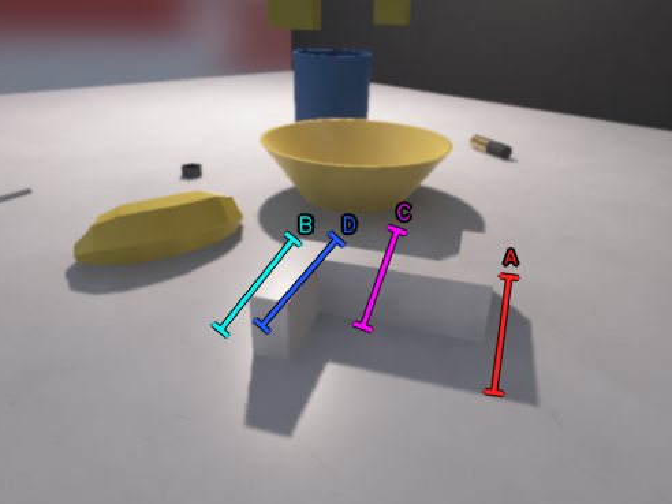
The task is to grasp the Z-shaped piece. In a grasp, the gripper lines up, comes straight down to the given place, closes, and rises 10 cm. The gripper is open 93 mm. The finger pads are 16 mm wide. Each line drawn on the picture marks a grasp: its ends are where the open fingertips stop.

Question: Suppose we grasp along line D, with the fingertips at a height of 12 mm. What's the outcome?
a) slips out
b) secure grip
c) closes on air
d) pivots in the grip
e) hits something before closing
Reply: e
